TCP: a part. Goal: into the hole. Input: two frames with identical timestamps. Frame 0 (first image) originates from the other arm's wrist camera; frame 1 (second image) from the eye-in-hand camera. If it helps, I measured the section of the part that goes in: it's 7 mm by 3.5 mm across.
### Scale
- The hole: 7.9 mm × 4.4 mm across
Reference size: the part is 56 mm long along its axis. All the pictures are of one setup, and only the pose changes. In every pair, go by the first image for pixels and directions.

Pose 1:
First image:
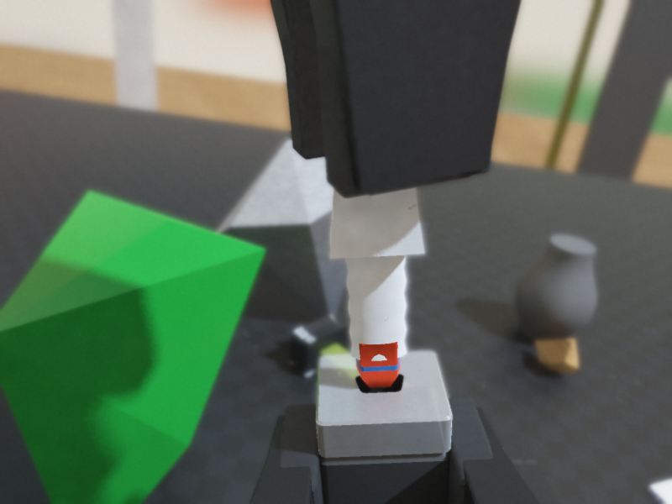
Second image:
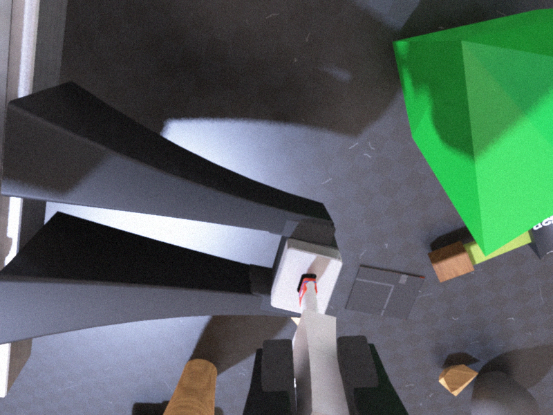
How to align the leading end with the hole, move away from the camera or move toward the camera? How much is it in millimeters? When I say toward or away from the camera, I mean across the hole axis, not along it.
0 mm
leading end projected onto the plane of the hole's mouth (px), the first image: (379, 383)

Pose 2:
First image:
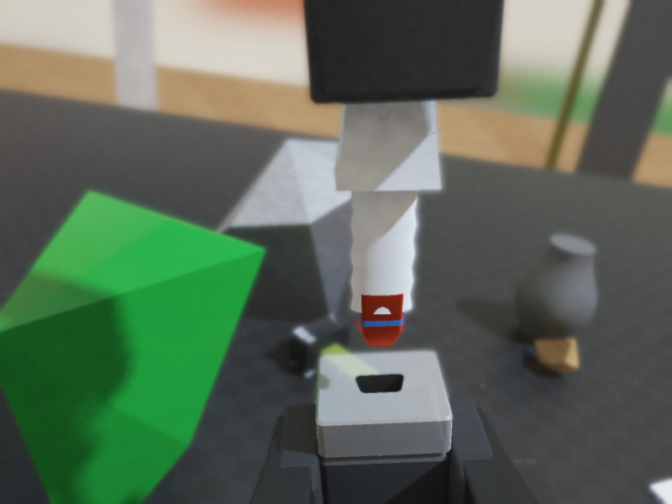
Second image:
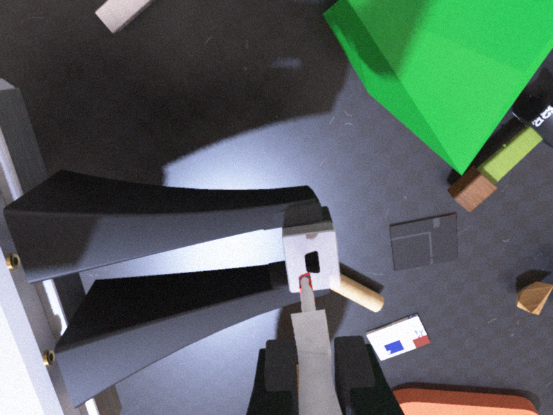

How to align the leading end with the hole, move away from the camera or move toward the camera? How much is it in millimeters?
away, 3 mm
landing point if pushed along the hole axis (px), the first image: (381, 395)

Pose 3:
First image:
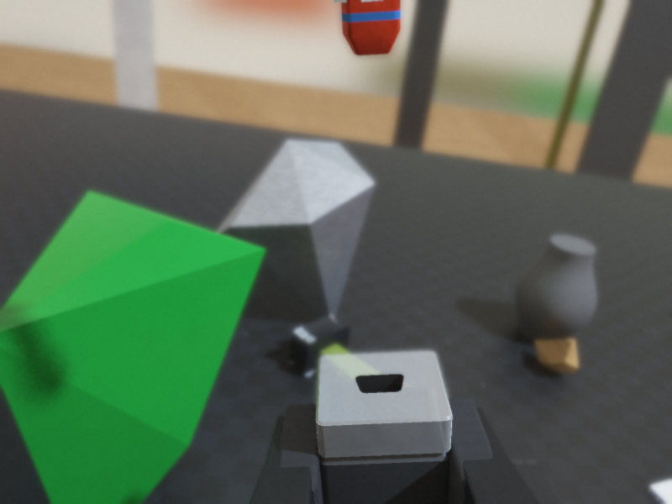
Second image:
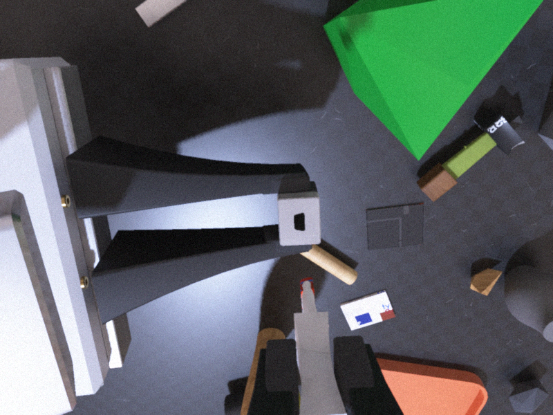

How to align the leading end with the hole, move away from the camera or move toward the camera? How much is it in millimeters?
0 mm
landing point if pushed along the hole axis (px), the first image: (380, 383)

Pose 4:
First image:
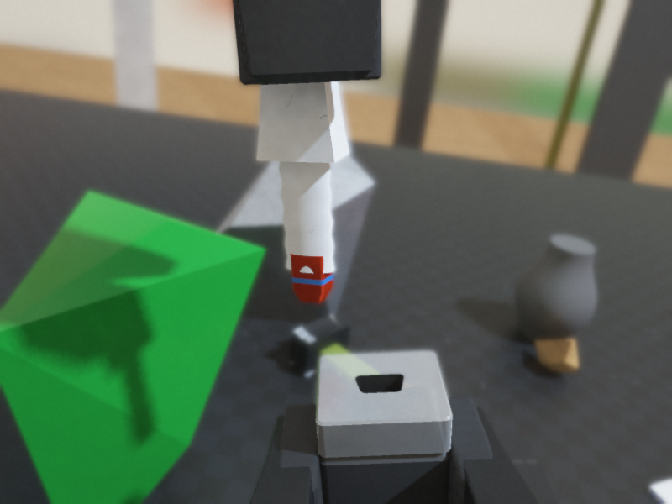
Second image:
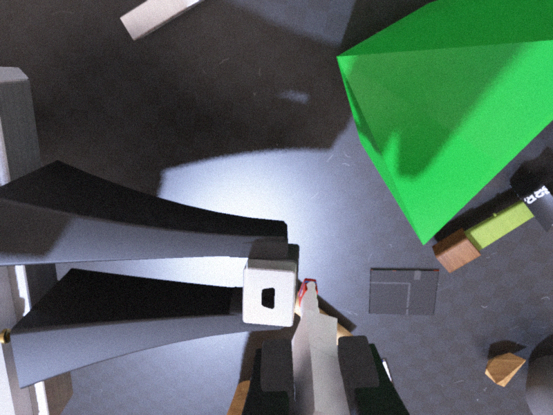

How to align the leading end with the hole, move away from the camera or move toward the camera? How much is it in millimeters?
toward, 12 mm
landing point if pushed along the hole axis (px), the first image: (315, 340)

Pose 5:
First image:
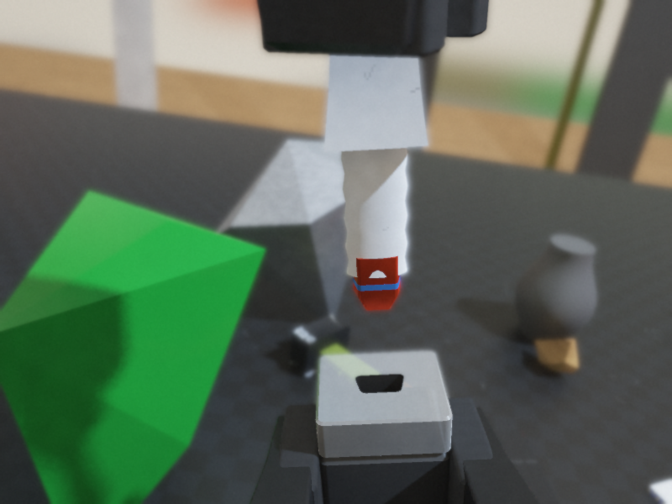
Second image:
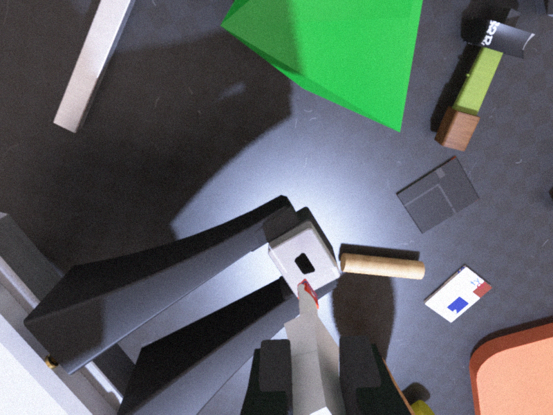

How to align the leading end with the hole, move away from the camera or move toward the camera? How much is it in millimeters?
0 mm
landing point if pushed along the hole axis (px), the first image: (379, 384)

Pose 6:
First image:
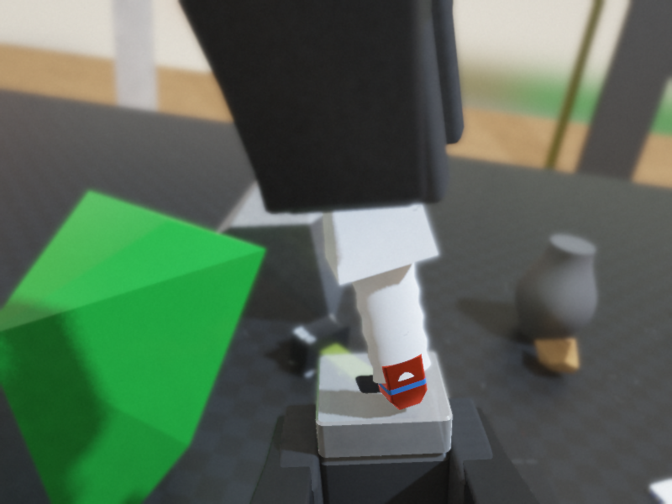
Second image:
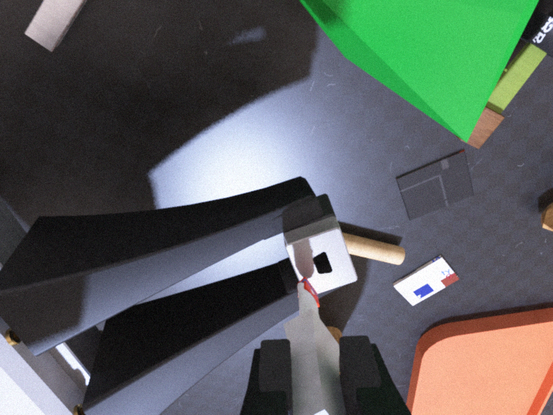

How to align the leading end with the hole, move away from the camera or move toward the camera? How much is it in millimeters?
away, 6 mm
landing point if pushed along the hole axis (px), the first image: (407, 411)
